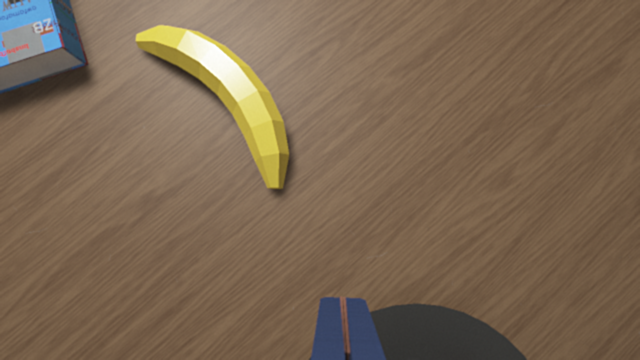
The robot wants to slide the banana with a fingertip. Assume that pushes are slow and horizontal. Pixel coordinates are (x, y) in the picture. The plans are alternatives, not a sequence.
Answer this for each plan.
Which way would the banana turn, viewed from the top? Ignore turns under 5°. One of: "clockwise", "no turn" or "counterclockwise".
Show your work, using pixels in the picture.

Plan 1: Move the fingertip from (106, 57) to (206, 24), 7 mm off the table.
Center of mass: (226, 87)
Looking along the push, its line passes 57 mm left of the center of mass.
Pushing on the left turns it clockwise.
Answer: clockwise

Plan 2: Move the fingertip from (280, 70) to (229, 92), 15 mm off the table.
Center of mass: (226, 87)
Looking along the push, its line passes 5 mm left of the center of mass.
Pushing on the left turns it clockwise.
Answer: clockwise
